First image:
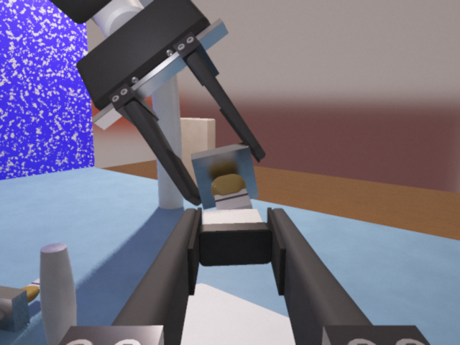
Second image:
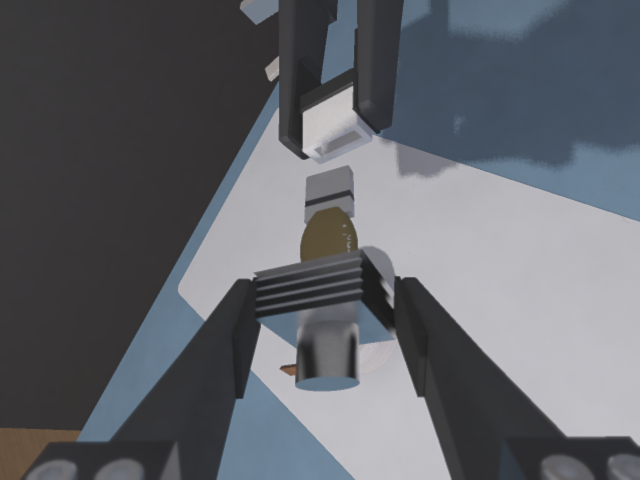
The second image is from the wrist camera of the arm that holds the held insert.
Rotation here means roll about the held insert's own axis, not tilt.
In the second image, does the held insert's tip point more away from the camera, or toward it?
Away

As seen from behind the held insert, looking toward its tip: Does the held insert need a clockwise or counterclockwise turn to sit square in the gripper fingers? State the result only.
Clockwise

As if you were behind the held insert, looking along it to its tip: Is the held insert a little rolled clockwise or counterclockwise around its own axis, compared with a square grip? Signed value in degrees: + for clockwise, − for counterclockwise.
-24.8
